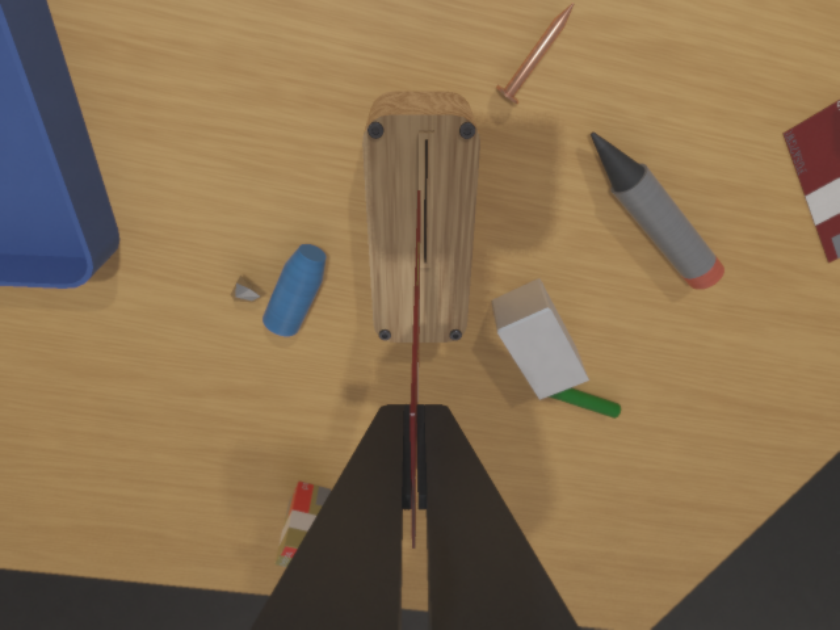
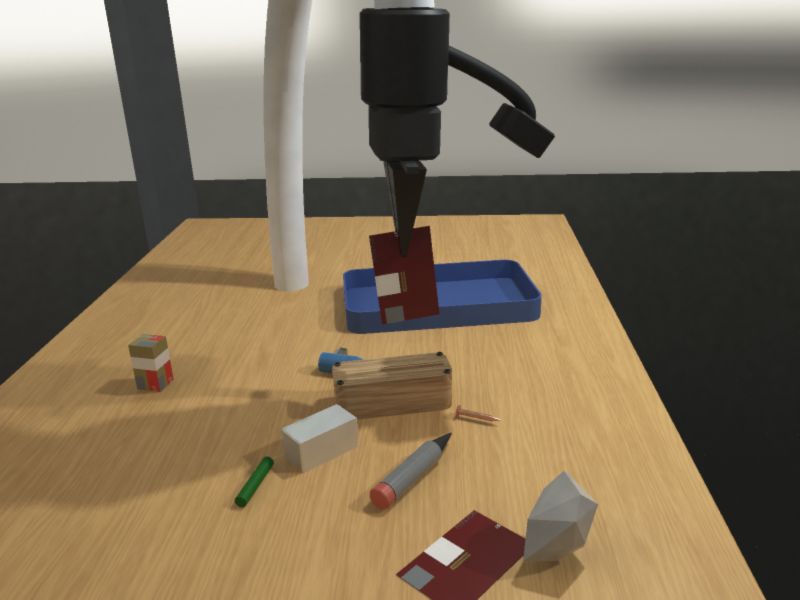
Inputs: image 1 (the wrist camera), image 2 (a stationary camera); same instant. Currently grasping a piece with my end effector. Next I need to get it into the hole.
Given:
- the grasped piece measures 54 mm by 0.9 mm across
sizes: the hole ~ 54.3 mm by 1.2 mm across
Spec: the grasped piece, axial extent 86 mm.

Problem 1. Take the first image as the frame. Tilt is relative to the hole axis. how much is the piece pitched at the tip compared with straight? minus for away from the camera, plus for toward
+5°
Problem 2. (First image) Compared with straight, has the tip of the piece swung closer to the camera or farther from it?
closer
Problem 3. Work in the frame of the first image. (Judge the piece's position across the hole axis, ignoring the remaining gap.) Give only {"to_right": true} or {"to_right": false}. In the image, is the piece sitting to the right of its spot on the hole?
{"to_right": false}
